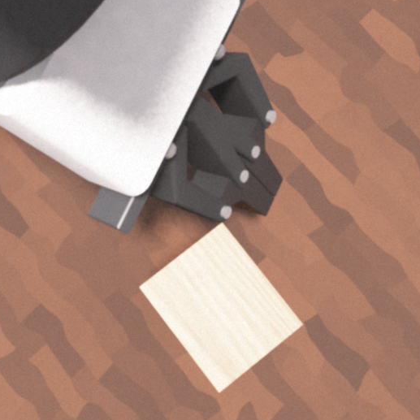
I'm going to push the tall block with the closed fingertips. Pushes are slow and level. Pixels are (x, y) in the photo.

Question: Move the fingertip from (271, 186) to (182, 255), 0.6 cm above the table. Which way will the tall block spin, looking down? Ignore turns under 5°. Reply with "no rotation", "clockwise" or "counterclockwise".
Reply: counterclockwise
